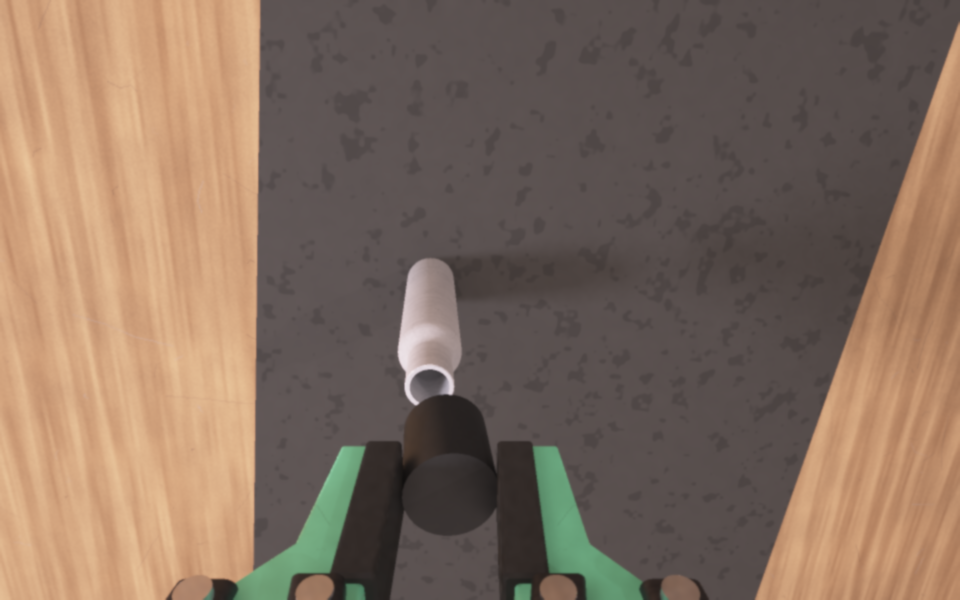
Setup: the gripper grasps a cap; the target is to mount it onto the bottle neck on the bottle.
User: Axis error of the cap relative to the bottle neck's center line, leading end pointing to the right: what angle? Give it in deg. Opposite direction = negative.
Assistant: -2
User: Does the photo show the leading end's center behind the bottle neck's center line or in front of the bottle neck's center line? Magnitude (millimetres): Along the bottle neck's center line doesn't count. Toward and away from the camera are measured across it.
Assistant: In front, 3.2 mm
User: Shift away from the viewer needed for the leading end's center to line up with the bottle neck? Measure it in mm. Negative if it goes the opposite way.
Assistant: 3.2
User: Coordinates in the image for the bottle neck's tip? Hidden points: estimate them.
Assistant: [429, 387]
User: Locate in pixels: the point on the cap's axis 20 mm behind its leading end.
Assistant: [450, 491]
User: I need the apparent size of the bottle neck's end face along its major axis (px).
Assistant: 49 px
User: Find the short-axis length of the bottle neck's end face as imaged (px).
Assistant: 44 px
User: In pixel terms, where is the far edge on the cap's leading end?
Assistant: [445, 464]
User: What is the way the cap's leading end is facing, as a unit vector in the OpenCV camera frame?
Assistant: [-0.11, -0.32, 0.94]
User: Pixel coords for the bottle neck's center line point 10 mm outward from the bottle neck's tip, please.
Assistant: [429, 407]
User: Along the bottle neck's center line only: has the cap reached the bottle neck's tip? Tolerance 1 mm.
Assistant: No
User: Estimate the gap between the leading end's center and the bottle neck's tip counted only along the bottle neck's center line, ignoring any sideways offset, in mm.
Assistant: 24.9 mm
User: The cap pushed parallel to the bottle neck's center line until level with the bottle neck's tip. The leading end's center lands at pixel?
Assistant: [442, 375]
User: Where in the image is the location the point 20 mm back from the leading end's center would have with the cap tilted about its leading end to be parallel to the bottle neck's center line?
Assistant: [447, 492]
